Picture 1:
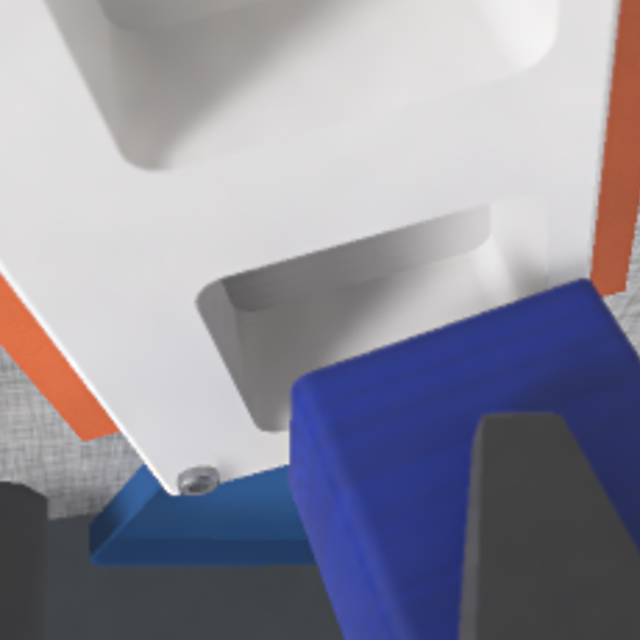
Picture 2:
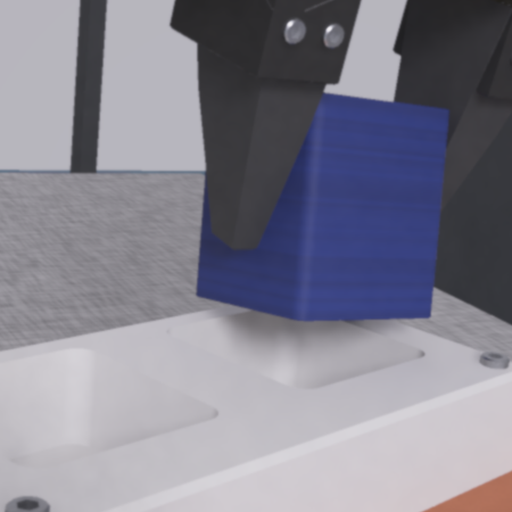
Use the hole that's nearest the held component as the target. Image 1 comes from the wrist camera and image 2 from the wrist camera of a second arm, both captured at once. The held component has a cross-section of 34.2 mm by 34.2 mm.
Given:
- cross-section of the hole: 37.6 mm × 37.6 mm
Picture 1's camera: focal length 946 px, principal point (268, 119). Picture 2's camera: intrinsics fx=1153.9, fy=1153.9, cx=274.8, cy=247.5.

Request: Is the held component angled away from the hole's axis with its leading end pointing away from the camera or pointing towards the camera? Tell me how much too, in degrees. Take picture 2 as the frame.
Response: towards, 10 degrees
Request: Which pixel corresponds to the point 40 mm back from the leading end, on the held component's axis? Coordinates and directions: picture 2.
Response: (328, 102)
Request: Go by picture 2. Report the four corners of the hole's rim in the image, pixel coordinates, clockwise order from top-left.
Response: (158, 330), (291, 302), (433, 354), (303, 392)
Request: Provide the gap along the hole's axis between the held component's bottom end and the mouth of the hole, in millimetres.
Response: 5.3 mm
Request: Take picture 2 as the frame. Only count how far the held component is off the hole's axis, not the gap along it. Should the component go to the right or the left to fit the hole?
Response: It should go to the left.
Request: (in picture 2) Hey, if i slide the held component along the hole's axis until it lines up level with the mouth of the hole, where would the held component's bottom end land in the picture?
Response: (309, 332)
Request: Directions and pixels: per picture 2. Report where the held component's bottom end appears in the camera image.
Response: (311, 306)
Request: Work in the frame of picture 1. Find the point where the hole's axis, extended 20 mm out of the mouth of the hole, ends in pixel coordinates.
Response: (441, 500)
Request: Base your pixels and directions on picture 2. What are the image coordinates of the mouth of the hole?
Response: (296, 342)
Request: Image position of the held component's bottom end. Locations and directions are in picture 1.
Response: (427, 389)
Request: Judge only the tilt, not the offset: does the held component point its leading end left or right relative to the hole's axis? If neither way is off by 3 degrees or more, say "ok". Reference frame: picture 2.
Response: ok
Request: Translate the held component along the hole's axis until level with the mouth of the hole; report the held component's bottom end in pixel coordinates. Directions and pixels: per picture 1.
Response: (413, 349)
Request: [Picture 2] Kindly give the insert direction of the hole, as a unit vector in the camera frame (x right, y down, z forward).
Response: [-0.10, 0.97, 0.24]
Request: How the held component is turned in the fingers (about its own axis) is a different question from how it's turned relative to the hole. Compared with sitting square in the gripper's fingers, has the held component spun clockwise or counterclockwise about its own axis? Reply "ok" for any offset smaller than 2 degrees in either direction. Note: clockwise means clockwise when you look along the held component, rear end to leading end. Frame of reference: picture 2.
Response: ok
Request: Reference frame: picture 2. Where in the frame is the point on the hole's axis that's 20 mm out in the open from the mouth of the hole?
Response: (307, 241)
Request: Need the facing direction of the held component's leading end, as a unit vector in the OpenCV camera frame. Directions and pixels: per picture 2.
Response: [-0.08, 0.99, 0.07]
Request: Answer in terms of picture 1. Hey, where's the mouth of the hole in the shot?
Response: (386, 328)
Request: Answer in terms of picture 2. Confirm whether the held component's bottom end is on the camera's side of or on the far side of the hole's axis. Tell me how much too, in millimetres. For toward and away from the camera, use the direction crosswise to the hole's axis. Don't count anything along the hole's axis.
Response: far side, 6.8 mm
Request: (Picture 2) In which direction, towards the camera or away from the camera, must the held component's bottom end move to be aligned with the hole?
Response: towards
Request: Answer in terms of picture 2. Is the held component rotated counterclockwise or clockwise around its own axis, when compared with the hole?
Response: clockwise
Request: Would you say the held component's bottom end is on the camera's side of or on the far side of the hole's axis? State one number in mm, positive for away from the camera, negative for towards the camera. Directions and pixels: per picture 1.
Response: 6.7
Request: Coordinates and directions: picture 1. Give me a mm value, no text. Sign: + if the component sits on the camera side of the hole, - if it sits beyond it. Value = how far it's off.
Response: -6.7
